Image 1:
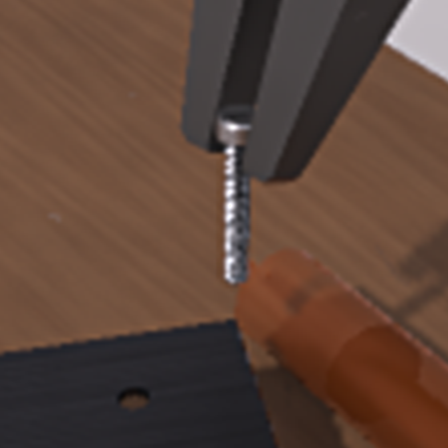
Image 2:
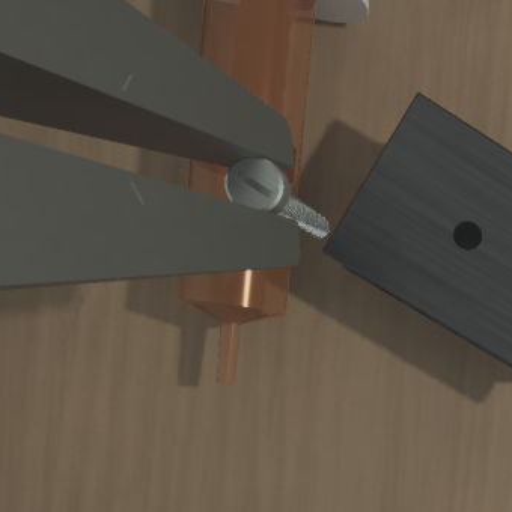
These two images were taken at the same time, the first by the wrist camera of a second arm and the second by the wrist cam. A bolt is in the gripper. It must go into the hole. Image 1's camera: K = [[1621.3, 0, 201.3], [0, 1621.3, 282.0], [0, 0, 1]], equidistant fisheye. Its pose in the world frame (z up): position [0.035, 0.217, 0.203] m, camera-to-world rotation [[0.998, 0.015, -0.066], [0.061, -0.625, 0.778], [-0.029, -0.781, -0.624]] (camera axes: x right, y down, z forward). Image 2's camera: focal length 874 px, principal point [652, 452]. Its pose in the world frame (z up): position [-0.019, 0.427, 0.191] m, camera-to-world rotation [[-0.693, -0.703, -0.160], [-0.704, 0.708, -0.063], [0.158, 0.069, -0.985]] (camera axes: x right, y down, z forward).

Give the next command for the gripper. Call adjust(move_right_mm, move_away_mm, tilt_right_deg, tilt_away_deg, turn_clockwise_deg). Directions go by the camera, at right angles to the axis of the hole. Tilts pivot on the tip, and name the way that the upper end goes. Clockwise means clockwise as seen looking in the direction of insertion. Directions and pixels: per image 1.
adjust(-18.0, -16.5, -2, -2, 0)
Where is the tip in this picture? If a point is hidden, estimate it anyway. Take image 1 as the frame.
[236, 277]
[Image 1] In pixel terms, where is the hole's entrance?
[133, 397]
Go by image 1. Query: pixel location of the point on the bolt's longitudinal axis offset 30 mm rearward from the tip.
[240, 124]
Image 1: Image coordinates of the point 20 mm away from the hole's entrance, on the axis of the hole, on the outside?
[126, 303]
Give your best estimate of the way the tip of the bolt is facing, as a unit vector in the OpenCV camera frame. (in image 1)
[-0.01, 0.80, 0.59]
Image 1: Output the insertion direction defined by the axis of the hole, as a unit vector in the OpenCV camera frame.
[0.03, 0.78, 0.62]
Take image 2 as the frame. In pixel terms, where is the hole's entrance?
[467, 235]
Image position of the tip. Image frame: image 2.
[318, 227]
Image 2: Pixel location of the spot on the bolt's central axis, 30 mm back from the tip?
[257, 187]
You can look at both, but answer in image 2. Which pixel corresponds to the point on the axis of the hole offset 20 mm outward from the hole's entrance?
[461, 214]
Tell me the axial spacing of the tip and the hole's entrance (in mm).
11.0 mm
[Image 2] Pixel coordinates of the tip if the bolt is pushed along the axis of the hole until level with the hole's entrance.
[331, 238]
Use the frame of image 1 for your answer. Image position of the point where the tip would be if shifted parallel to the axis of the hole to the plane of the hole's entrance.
[237, 327]
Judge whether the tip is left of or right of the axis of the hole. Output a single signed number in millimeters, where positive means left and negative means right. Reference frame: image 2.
24.4
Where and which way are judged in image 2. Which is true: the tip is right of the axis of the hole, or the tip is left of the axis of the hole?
Left
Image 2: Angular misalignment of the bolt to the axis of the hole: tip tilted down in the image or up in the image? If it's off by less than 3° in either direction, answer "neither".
neither
